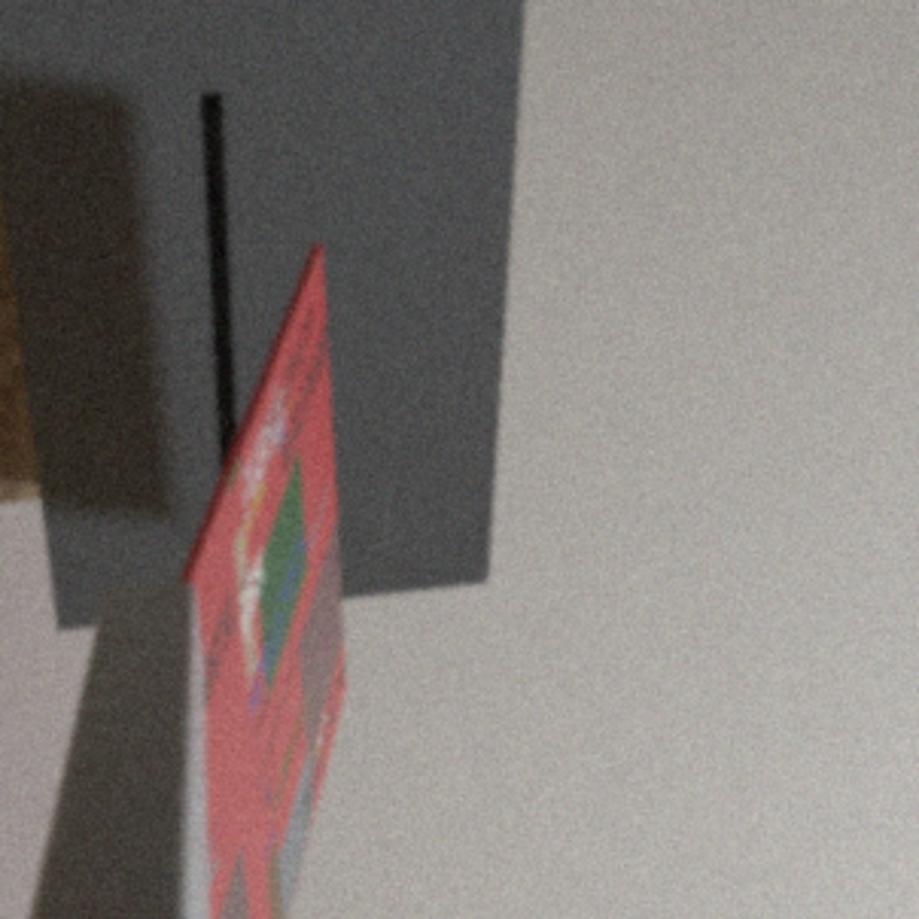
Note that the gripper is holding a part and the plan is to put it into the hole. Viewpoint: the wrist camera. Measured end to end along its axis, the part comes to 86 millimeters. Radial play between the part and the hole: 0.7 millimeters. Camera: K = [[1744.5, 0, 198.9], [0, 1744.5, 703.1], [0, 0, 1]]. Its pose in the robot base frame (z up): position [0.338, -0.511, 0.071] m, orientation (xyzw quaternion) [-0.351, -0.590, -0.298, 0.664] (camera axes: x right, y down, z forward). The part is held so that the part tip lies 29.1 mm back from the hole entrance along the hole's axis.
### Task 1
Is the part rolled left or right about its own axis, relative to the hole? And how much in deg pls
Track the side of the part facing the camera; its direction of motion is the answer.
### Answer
3 deg left
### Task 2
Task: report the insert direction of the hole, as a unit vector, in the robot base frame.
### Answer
[-0.96, 0.27, 0.00]
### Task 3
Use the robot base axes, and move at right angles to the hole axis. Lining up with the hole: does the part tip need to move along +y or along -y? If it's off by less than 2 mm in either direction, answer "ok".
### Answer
-y
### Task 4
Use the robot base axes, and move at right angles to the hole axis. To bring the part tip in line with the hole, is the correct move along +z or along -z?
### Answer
-z
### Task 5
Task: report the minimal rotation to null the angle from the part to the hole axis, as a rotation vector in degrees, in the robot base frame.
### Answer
[-5, -18, 1]
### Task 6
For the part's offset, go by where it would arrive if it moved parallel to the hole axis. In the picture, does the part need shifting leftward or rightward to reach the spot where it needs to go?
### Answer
It needs shifting leftward.
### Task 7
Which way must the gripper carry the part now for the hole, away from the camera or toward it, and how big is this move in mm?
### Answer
Toward the camera, 6.1 mm.
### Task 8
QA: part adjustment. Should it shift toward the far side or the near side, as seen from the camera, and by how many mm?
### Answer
Near side, 6.1 mm
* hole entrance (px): (222, 328)
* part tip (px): (331, 483)
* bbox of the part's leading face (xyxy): [313, 256, 346, 675]
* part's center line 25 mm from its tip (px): (290, 620)
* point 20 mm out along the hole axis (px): (246, 412)
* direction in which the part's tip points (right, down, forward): [0.22, -0.62, 0.76]
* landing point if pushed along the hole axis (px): (288, 355)
